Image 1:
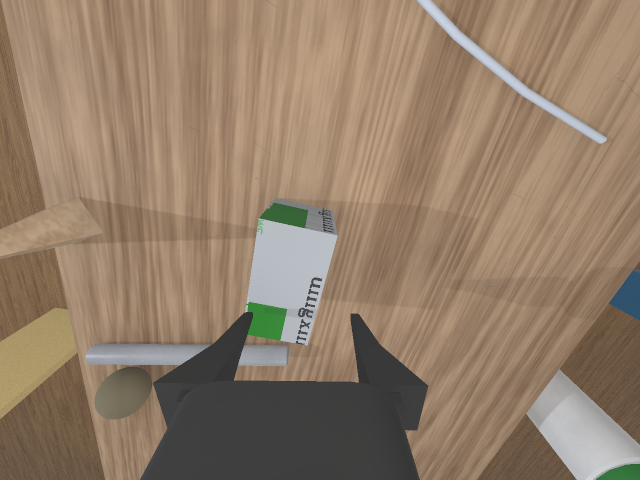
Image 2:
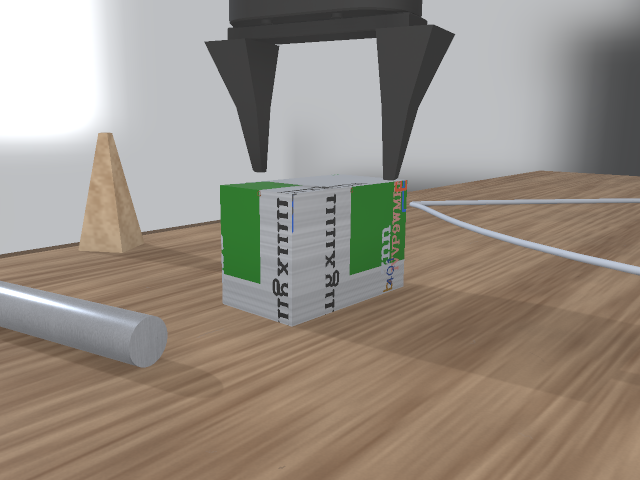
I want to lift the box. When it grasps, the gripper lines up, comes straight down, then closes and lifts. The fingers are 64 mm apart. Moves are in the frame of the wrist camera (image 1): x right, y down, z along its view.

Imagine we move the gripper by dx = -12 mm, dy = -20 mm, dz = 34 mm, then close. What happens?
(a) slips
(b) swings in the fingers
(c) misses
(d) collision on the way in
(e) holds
e
